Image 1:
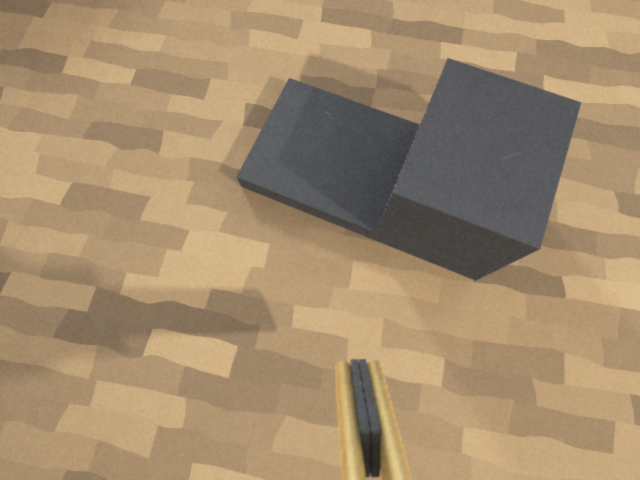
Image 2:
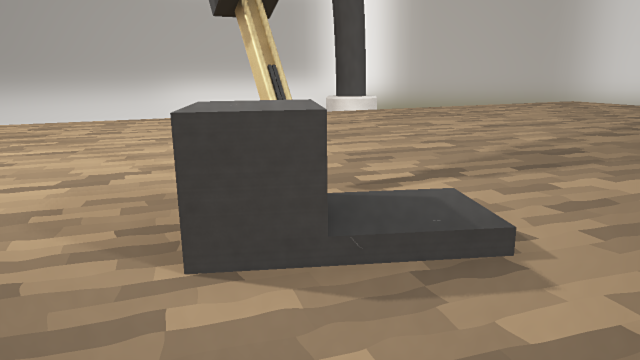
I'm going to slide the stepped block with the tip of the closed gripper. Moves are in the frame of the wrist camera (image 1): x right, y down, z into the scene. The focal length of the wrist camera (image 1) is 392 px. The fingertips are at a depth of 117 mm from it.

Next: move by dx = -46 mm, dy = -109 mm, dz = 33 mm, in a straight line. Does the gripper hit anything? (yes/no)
no
